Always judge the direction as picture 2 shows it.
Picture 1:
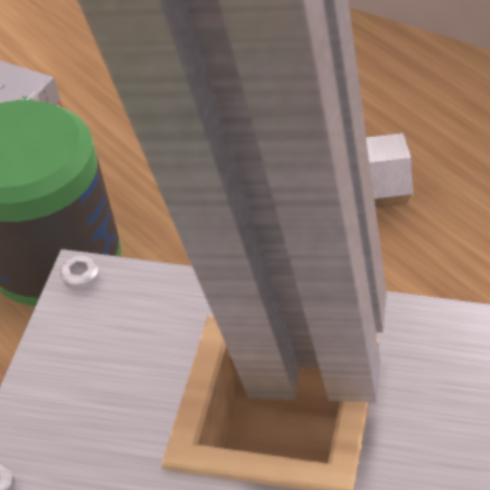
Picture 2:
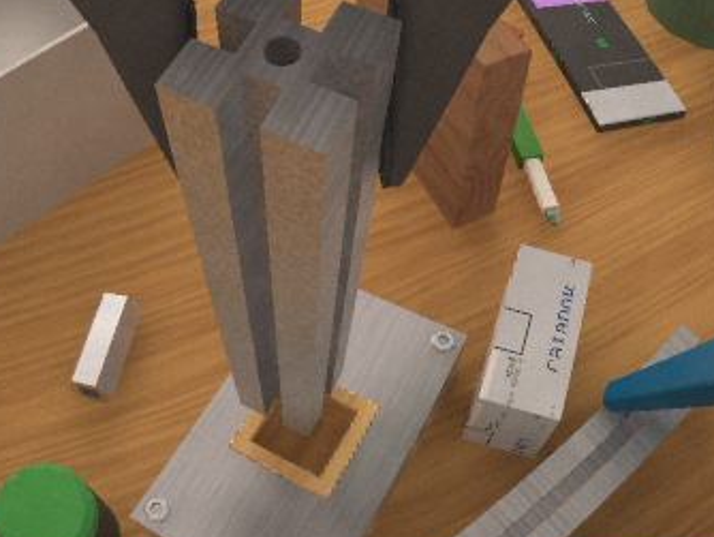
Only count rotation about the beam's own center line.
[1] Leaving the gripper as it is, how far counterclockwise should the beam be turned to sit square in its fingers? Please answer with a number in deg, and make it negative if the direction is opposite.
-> 28
